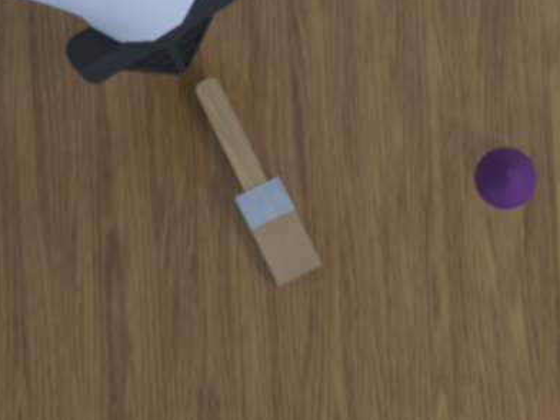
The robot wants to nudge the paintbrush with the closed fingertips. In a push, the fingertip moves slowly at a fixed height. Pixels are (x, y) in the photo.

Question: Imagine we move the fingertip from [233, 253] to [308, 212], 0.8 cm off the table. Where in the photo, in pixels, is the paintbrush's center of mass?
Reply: [258, 190]

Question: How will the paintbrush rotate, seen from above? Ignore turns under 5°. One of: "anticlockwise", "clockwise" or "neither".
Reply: anticlockwise
